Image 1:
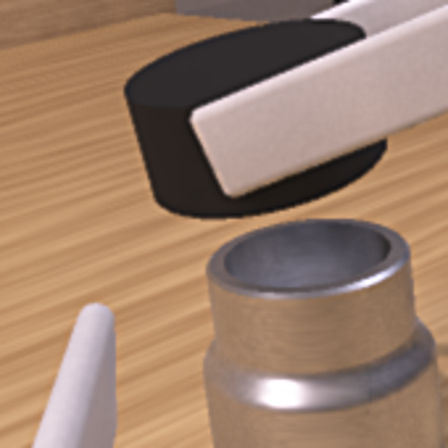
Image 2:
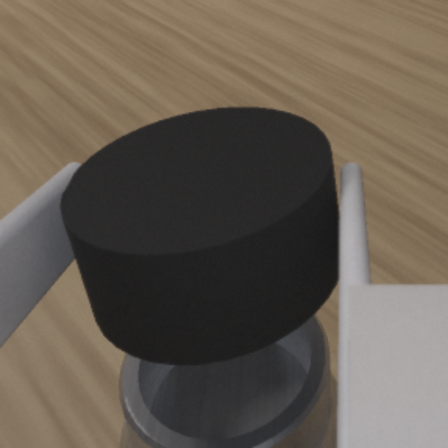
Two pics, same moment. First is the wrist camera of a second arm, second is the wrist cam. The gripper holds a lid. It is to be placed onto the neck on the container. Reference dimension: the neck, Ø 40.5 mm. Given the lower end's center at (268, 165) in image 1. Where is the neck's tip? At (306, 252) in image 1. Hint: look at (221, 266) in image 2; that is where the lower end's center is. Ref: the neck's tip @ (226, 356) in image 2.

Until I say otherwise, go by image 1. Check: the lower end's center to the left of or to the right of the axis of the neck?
left
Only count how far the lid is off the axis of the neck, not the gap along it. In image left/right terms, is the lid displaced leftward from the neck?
Yes
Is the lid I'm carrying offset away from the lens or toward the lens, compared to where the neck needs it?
It's offset away from the lens.
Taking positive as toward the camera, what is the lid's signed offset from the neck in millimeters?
-0.6 mm
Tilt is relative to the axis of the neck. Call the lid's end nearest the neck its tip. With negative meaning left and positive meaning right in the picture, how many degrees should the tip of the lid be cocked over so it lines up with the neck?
-6°
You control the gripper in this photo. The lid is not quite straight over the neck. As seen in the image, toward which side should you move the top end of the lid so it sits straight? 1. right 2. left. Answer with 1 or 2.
1
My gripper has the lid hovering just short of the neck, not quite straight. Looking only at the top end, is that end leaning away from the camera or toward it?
Toward the camera.
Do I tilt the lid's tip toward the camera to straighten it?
Yes.
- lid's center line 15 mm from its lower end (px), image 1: (251, 93)
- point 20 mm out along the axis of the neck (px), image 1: (295, 156)
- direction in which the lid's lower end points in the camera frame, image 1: [0.24, 0.91, 0.34]
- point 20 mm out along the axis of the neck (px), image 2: (216, 283)
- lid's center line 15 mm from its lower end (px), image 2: (207, 200)
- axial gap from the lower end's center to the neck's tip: 18.6 mm
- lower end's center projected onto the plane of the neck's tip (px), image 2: (229, 333)
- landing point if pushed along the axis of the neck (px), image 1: (279, 254)
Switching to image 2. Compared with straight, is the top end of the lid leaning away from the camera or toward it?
Away
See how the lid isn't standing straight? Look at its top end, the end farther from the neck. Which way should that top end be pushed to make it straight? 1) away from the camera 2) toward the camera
2
